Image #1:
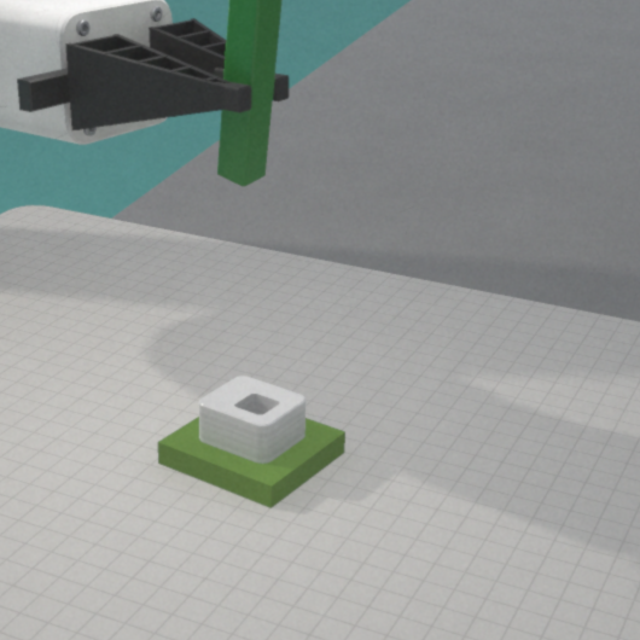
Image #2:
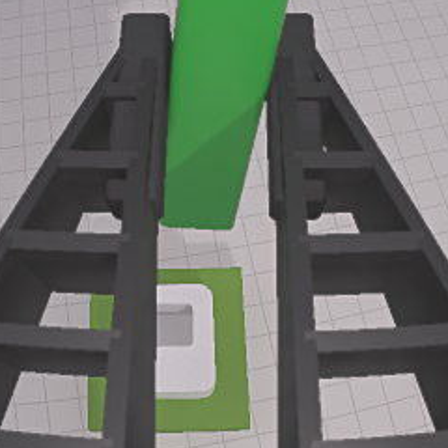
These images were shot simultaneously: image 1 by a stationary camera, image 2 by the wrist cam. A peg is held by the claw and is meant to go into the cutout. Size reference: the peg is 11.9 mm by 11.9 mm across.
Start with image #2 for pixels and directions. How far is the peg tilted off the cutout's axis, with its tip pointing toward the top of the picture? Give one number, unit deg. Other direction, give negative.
-10
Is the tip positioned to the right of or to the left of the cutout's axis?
right
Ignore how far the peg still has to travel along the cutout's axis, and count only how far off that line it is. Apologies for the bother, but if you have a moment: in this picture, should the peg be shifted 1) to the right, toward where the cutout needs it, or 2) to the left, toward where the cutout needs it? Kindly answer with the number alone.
2
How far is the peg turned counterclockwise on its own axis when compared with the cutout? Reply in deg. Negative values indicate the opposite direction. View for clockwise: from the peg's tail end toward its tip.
-3
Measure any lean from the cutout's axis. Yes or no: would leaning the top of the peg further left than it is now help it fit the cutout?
yes
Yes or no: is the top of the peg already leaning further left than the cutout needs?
no
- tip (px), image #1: (241, 174)
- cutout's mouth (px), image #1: (257, 404)
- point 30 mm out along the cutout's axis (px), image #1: (257, 328)
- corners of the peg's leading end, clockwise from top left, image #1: (215, 173), (238, 161), (267, 174), (243, 187)
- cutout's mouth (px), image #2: (170, 324)
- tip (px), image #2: (197, 197)
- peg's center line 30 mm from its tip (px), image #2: (218, 63)
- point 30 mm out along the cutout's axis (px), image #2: (163, 295)
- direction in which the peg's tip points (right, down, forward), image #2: [-0.12, 0.70, 0.71]
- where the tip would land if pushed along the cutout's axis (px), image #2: (202, 325)
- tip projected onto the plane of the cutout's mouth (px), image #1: (240, 413)
